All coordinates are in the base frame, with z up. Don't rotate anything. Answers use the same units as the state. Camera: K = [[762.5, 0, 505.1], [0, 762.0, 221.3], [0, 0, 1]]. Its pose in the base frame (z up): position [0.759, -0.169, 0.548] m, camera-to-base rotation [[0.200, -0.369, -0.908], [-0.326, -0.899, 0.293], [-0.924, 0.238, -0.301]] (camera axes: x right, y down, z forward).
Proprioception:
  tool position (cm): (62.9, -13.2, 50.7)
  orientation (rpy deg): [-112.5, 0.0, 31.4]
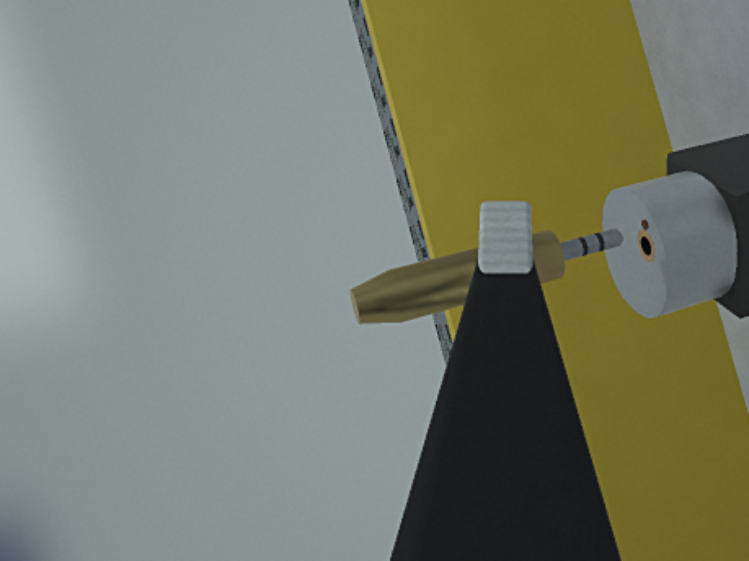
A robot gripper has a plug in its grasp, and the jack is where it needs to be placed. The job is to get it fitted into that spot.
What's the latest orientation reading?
[-112.5, 0.0, 31.4]

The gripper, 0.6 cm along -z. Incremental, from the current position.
(0.0, 0.0, -0.6)

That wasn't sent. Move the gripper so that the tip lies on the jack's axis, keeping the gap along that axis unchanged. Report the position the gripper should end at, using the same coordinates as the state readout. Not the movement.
(62.2, -13.4, 50.7)
